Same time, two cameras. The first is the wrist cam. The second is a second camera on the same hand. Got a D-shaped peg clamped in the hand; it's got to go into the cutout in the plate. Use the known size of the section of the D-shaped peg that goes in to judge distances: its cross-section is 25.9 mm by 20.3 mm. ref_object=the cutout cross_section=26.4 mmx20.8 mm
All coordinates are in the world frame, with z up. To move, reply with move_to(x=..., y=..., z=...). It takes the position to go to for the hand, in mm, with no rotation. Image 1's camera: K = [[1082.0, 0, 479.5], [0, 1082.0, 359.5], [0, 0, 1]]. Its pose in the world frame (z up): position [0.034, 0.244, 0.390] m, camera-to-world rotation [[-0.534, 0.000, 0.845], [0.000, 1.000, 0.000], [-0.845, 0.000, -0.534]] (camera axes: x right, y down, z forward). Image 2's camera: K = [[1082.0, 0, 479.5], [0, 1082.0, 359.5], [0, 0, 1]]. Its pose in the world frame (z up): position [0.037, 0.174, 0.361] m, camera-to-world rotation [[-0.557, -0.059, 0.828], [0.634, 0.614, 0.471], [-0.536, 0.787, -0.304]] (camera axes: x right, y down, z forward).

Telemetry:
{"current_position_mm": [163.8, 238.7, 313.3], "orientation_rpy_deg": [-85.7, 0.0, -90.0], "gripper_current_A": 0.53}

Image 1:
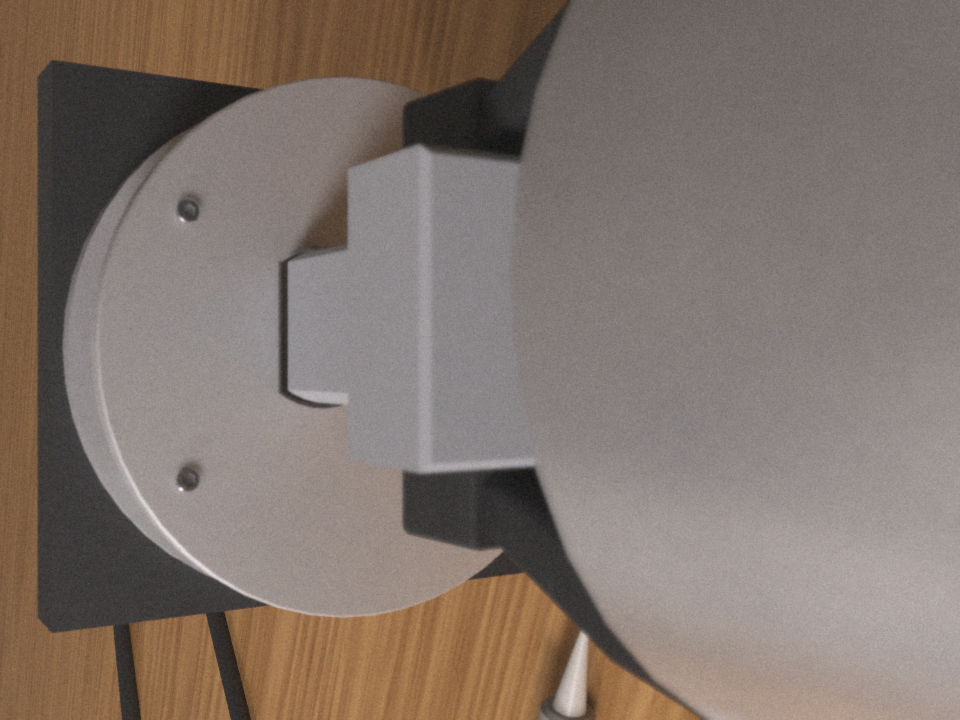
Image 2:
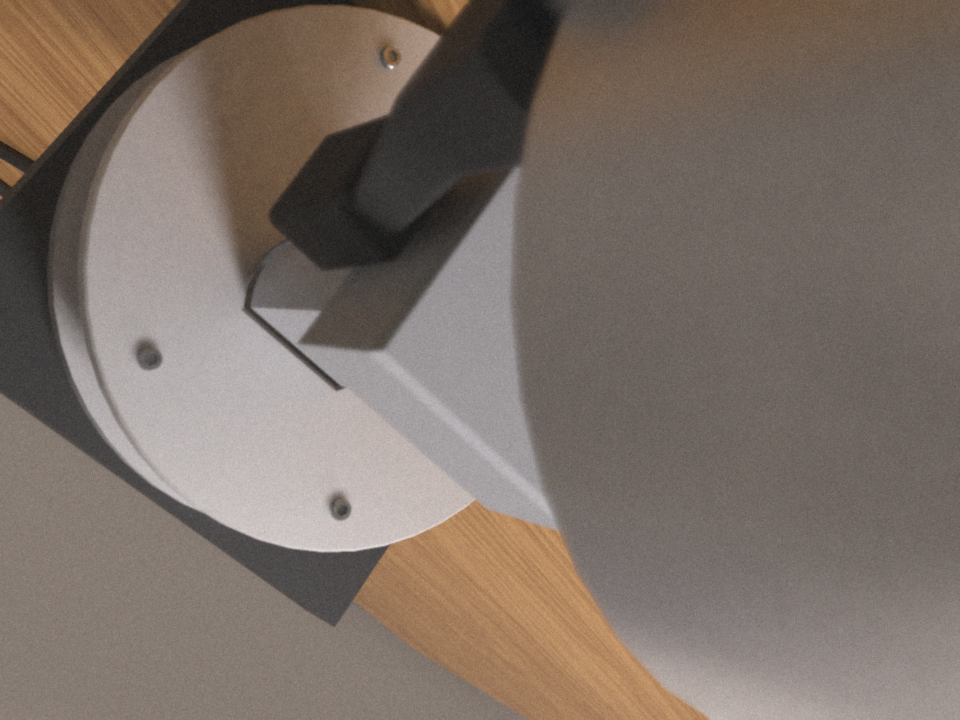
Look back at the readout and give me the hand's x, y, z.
[163.8, 238.7, 313.3]
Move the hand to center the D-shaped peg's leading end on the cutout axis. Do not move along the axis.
move_to(x=163.8, y=238.7, z=313.3)
